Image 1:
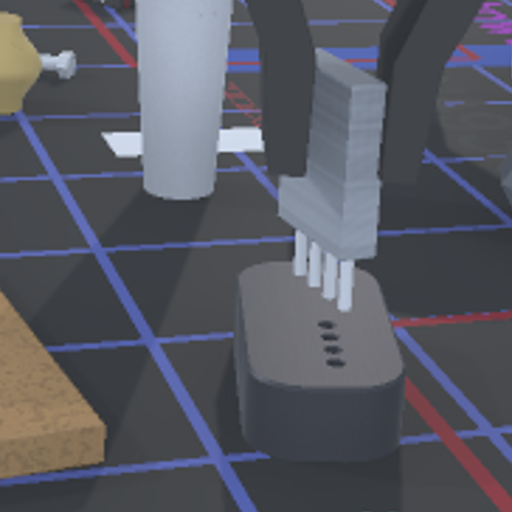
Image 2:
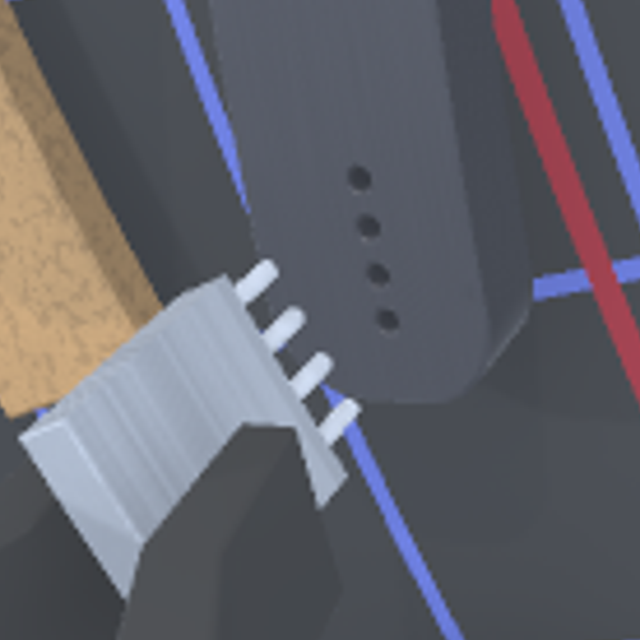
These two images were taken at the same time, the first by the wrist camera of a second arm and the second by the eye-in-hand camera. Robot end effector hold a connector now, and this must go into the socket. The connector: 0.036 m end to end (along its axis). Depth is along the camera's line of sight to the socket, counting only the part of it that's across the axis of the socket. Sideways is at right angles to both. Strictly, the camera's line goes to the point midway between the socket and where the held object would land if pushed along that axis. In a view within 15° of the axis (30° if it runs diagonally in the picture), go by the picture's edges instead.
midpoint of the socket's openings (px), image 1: (331, 343)
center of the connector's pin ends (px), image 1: (321, 290)
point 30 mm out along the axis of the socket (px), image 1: (343, 168)
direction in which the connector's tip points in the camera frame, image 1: [-0.07, 0.92, 0.39]
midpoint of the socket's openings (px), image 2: (372, 252)
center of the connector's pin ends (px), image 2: (309, 339)
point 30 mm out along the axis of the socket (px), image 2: (226, 397)
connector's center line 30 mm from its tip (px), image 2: (151, 503)
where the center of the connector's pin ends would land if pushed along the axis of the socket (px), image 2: (357, 290)
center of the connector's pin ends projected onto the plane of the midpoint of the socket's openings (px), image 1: (317, 353)

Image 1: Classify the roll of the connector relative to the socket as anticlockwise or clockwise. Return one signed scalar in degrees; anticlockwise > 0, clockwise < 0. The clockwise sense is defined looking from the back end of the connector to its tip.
22

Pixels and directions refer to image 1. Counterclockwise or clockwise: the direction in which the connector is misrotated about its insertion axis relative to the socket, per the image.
counterclockwise

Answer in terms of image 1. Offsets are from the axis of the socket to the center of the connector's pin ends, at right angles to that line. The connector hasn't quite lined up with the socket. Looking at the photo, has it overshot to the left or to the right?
It has overshot to the left.

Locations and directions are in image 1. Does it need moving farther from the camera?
Yes.

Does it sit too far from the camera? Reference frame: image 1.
No.

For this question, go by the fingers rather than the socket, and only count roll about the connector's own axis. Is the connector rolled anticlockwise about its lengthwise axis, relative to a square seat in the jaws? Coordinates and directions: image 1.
yes
